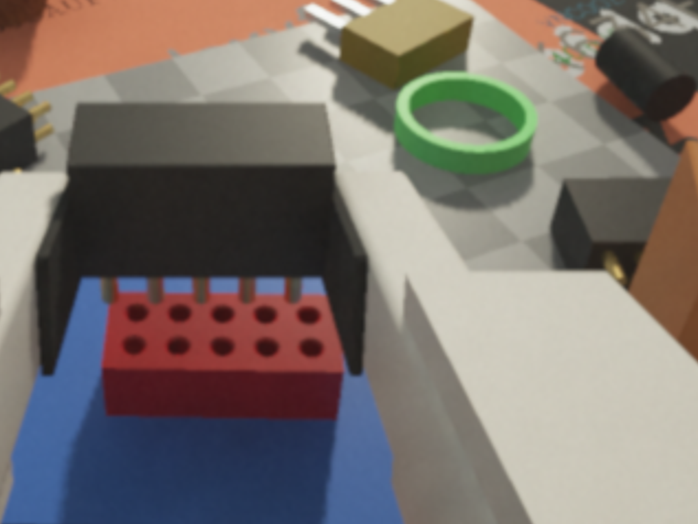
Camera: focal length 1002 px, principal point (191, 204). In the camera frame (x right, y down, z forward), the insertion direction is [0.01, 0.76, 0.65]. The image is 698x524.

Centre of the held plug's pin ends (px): (201, 281)
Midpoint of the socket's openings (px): (222, 330)
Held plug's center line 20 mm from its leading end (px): (201, 196)
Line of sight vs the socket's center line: 42°
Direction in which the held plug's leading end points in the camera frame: [0.01, 0.76, 0.65]
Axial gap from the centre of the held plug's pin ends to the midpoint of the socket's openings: 9.8 mm
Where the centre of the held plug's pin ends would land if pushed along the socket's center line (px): (201, 319)
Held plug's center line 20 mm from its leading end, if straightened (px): (200, 196)
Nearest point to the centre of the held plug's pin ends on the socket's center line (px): (222, 292)
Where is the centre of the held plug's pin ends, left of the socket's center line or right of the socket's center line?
Left
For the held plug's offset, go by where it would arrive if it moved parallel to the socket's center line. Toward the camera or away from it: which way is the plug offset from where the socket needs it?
Away
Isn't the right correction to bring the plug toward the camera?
Yes
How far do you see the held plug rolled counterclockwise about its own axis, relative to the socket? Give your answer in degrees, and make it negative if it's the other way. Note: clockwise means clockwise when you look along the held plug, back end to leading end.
+1
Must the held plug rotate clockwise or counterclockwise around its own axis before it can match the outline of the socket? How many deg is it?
1° clockwise
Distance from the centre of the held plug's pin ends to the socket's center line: 4.7 mm
